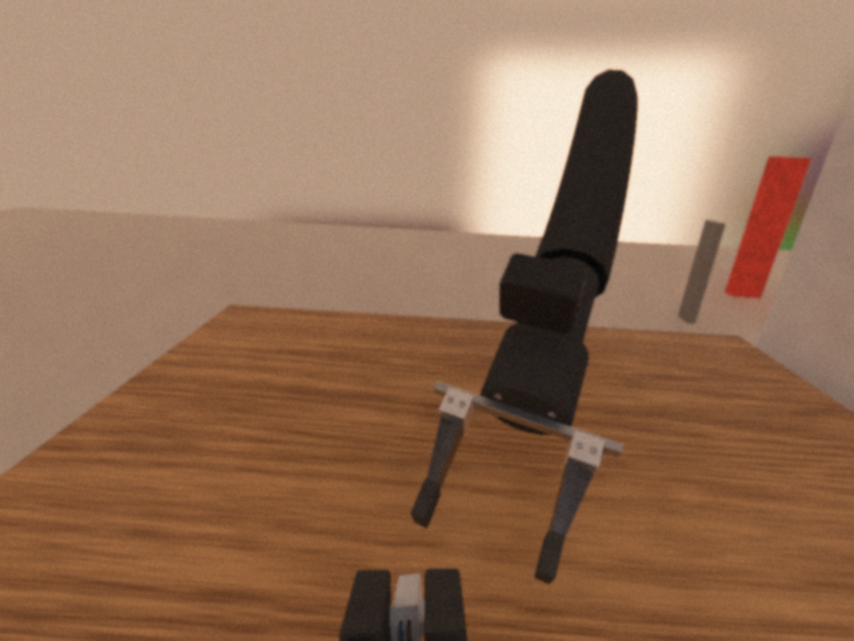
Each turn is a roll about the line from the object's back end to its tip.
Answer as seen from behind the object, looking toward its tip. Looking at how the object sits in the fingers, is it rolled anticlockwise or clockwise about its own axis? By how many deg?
anticlockwise, 5 degrees
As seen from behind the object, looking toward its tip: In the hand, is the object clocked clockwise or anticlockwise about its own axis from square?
anticlockwise
